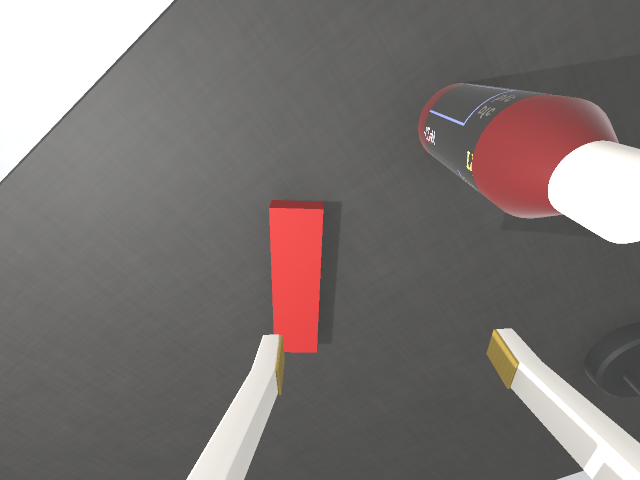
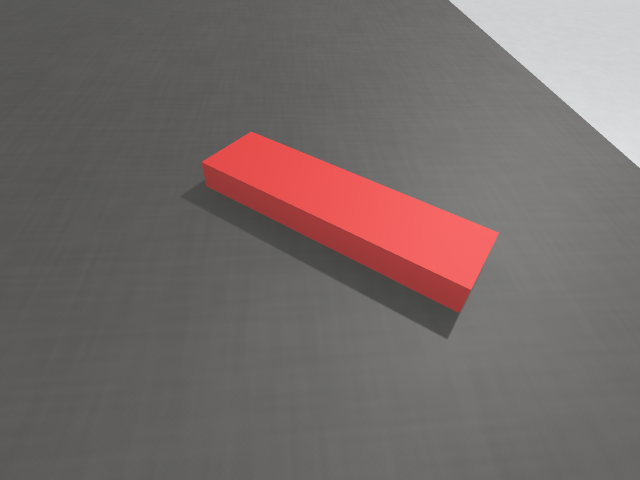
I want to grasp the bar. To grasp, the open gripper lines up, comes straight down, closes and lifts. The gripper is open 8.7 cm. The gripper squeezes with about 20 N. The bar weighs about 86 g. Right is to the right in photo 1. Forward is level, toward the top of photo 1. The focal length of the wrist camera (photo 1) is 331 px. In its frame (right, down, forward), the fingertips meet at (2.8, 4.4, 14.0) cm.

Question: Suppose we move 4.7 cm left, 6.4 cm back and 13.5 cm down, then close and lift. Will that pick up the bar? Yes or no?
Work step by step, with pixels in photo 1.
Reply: Open fingertips: (246, 284) and (346, 282)
Their height above the table: 0.8 cm
Way in: clear.
The fingers overlap it by 0.8 cm from their tips.
Width at the pads: 4.1 cm
Once gripped, the pads press on it head-on.
Weight: about 86 g
Center of mass: (296, 283), 0.1 cm horizontally from the middle of where it's gripped
The pads can hold that.
Answer: Yes
